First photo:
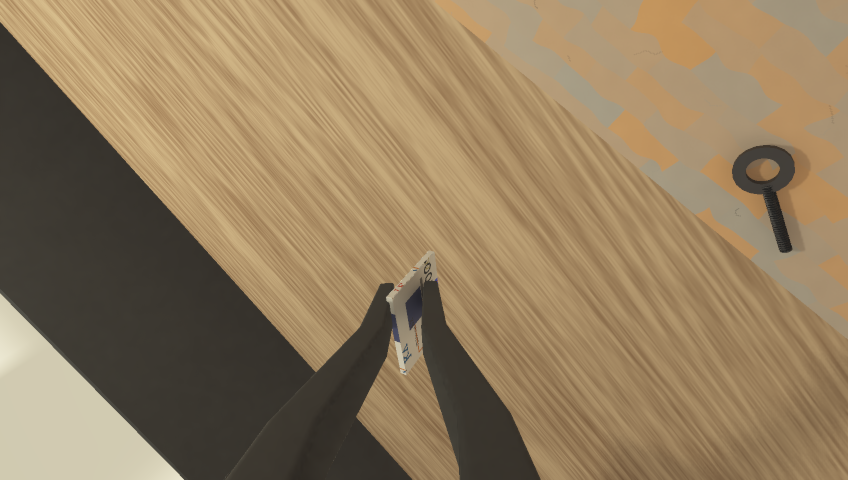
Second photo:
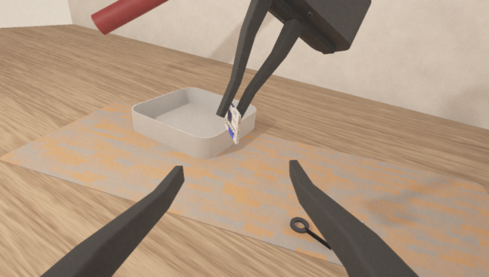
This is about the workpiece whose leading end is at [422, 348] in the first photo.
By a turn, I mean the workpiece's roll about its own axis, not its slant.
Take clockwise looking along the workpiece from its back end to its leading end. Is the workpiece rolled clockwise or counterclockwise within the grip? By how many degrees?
30° clockwise
